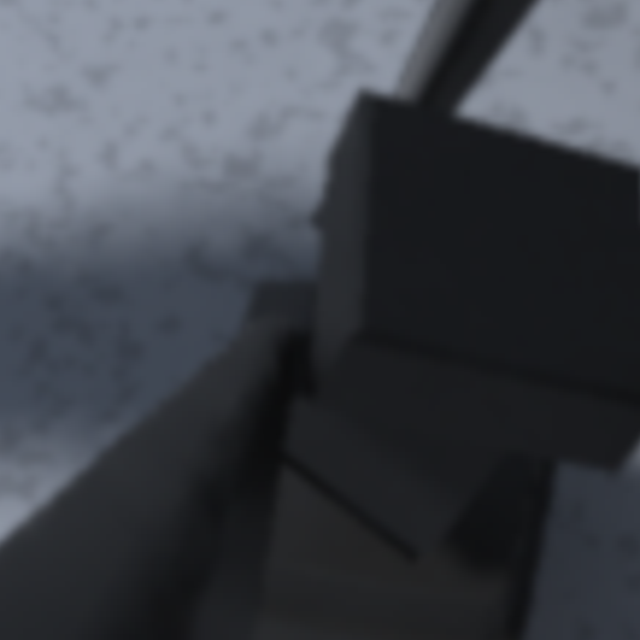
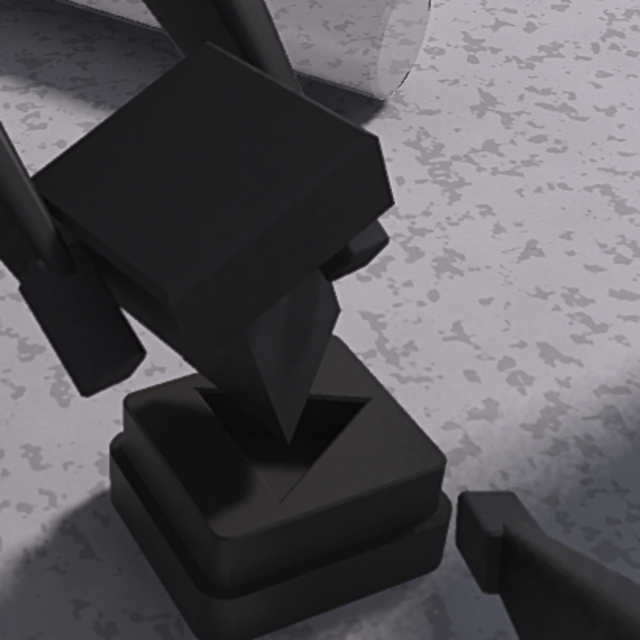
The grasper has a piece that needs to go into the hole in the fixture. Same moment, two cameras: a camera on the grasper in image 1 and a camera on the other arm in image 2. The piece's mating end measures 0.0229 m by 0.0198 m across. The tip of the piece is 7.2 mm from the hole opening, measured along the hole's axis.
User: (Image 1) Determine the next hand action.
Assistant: Swing the piece's back end 20° to the left and 4° further from the camera, pivoting on its tip. Turn it 11° clockwise, as seen from its back end. Shift the piece 0.9 mm to the right and 4.0 mm further from the camera. Then slide it straight in.
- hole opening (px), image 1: (379, 465)
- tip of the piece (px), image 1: (372, 457)
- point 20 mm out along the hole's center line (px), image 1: (378, 356)
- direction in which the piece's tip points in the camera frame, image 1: [-0.33, 0.63, 0.70]
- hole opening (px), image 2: (281, 427)
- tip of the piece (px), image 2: (270, 370)
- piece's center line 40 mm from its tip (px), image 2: (187, 157)
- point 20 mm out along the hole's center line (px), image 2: (292, 312)
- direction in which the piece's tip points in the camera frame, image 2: [0.30, 0.60, 0.74]
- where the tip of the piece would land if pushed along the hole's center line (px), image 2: (266, 409)
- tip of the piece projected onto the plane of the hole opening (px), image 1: (372, 494)
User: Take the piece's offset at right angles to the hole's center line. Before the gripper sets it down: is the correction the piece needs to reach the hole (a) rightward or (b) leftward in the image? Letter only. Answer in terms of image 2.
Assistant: a
